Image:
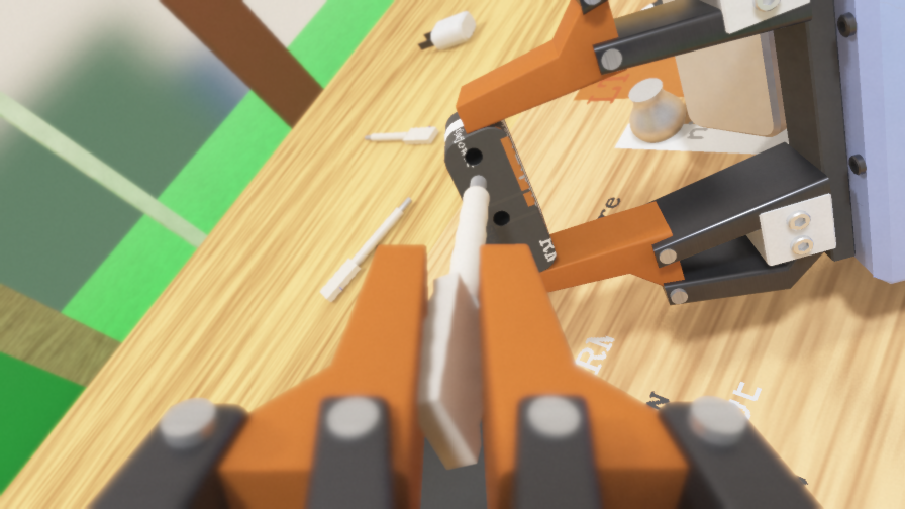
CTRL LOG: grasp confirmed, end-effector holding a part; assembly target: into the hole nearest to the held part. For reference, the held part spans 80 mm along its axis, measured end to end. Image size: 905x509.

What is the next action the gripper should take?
Swing the part's rear end 5 degrees right, pivoting on its tip. Move the part 0.6 mm left and 3.4 mm to the near side. Then guide it straight in.

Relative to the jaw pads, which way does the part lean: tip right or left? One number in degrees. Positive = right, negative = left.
6
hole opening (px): x=473, y=156
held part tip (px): x=478, y=182
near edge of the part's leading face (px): x=477, y=175
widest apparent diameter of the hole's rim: 17 px
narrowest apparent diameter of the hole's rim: 16 px
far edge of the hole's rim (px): x=474, y=165
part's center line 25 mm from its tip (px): x=472, y=227
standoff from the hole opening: 9.7 mm
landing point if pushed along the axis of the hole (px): x=477, y=168
